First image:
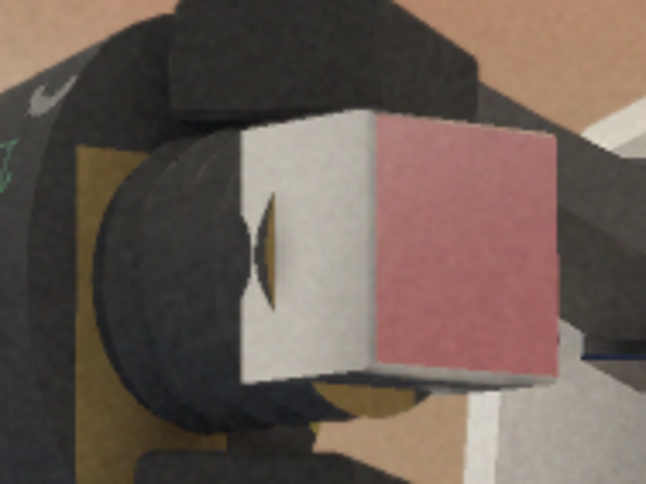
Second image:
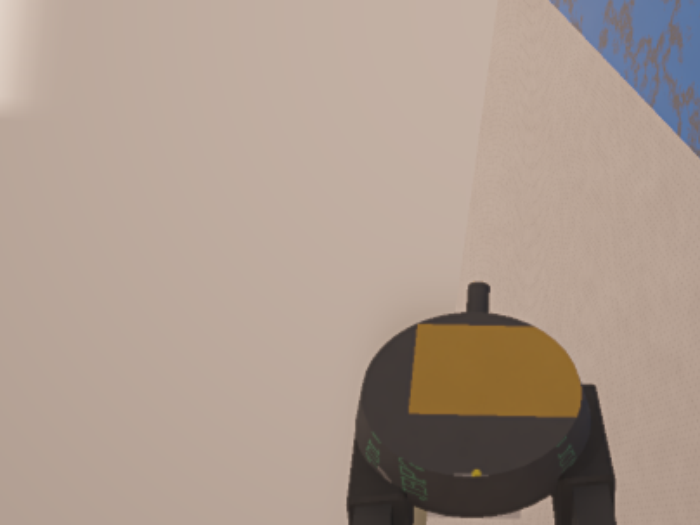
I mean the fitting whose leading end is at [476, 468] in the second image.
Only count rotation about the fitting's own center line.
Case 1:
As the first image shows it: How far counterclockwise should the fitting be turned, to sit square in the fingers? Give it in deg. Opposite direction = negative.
-6
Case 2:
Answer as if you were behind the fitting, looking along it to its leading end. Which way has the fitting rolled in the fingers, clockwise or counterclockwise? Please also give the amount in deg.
6° clockwise
